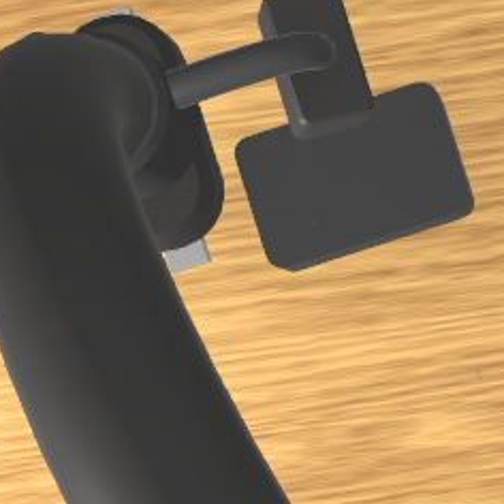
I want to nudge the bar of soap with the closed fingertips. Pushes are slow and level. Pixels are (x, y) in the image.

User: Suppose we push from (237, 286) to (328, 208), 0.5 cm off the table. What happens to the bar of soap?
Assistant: It slides along with almost no turn.
